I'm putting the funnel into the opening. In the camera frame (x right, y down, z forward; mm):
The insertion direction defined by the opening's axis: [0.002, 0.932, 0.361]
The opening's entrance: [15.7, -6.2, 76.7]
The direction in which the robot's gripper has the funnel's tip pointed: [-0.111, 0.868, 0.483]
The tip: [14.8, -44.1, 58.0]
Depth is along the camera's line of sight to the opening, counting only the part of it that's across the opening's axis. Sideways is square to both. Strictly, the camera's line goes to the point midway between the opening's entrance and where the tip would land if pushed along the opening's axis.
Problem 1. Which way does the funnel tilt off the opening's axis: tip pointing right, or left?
left

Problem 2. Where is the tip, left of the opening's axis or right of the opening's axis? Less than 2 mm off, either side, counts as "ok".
ok

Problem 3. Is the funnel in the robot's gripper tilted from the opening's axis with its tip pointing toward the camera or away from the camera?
away

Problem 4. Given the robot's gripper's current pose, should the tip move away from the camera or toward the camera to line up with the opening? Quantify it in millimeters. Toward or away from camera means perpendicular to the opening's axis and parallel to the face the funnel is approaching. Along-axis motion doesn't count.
away, 3.9 mm
